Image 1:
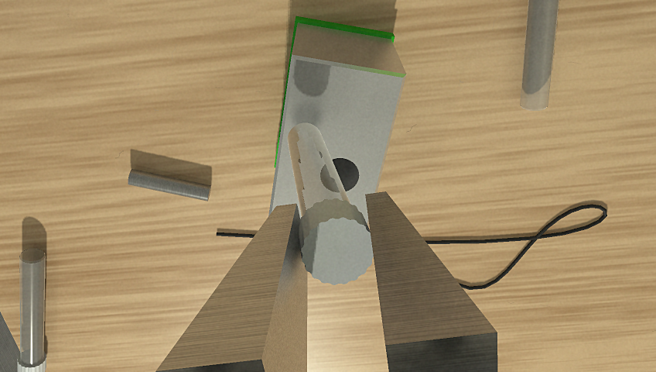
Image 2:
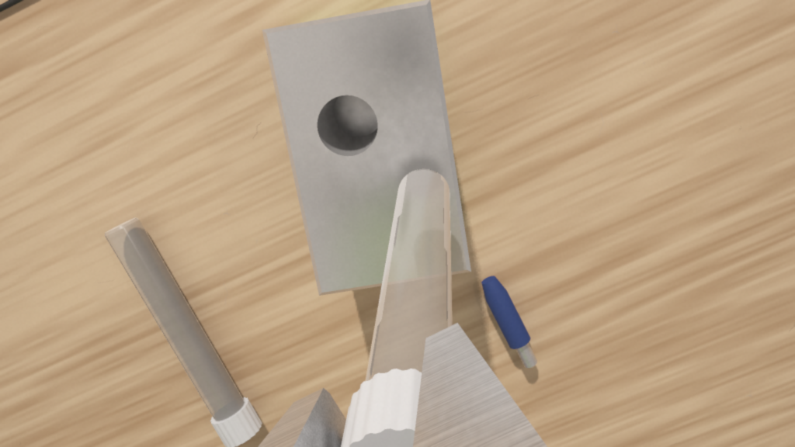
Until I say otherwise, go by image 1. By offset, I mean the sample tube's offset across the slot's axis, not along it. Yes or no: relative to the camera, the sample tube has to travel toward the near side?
No
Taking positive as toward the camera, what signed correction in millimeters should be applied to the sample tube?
-21 mm
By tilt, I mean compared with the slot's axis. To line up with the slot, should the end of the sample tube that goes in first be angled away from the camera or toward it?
toward
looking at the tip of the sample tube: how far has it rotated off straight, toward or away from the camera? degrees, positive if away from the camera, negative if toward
+9°
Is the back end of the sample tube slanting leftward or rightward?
It slants rightward.
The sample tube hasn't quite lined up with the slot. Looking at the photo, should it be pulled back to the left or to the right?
It should be pulled back to the right.
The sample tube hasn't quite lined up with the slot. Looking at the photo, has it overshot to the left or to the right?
It has overshot to the left.
